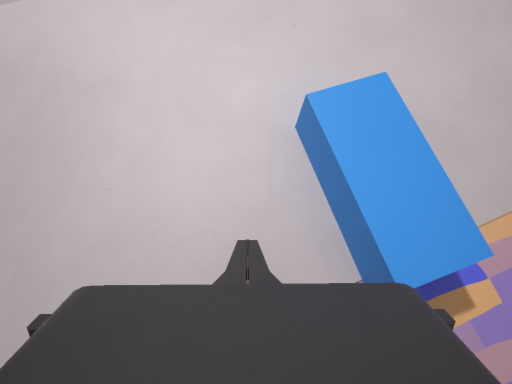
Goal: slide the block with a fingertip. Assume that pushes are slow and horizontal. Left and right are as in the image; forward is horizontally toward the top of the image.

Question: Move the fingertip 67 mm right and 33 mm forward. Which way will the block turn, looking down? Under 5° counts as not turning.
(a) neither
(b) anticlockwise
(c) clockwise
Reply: a
